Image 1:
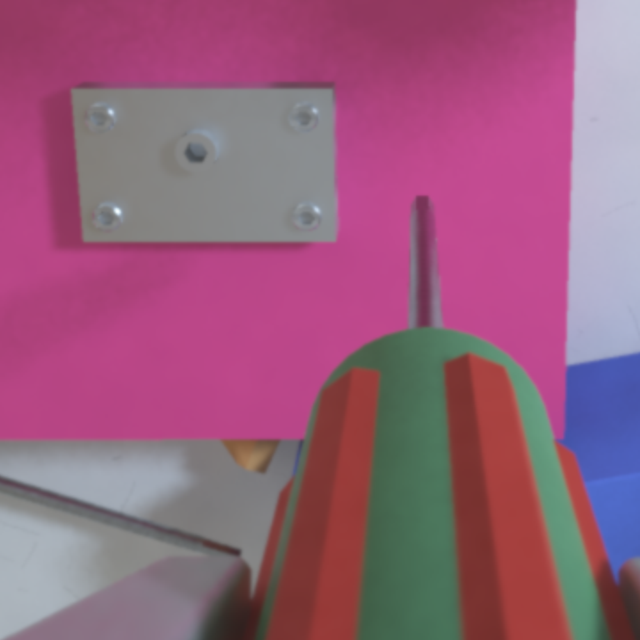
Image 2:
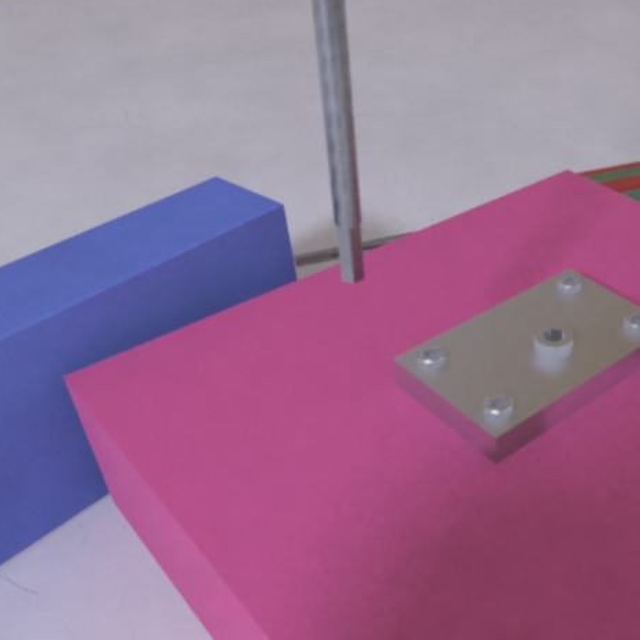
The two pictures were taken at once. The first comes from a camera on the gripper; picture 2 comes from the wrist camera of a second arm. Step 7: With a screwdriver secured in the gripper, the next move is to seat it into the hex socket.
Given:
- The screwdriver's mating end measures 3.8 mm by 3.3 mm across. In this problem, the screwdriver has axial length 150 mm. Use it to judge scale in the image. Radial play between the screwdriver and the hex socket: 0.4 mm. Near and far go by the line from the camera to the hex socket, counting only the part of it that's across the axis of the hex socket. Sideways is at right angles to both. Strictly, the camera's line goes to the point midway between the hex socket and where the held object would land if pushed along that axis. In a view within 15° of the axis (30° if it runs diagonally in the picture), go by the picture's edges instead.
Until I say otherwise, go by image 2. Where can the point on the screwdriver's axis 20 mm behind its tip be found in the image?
(342, 158)
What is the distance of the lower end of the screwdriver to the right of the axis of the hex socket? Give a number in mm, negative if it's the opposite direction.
-34
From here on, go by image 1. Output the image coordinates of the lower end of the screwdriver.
(422, 204)
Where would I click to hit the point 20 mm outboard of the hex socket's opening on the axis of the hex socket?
(169, 184)
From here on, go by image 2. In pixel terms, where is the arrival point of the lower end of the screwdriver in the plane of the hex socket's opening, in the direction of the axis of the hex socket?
(375, 440)
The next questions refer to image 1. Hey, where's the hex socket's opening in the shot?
(195, 152)
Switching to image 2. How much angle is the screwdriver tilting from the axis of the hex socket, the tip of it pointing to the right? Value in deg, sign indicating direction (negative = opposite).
-3
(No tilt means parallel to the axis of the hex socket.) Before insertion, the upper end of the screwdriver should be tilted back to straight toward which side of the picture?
Left
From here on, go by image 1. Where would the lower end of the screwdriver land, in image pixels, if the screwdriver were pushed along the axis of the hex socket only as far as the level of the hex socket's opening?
(423, 149)
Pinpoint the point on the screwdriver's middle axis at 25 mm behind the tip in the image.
(423, 248)
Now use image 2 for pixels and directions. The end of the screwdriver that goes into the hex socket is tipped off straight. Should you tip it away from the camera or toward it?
toward
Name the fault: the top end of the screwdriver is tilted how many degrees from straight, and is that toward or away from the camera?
4 degrees toward the camera
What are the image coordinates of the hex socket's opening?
(553, 335)
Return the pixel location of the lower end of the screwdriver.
(353, 277)
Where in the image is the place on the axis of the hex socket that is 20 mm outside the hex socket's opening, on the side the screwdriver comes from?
(556, 250)
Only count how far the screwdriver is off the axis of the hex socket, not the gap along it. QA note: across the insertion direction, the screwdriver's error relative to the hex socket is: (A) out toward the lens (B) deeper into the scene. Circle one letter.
A
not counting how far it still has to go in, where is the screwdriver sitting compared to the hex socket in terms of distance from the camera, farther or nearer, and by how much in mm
nearer, 28 mm
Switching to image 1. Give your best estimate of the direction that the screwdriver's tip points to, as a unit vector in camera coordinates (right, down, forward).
[-0.01, -0.12, 0.99]
